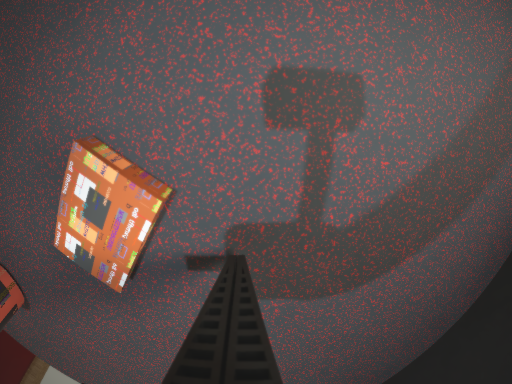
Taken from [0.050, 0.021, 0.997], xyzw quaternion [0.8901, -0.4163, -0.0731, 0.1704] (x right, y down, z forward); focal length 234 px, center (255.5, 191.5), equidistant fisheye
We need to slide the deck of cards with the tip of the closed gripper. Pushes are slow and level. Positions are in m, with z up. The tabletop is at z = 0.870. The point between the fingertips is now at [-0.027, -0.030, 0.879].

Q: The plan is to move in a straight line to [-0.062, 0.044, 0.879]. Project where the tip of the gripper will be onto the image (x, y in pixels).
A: [117, 227]

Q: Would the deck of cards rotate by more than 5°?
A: No
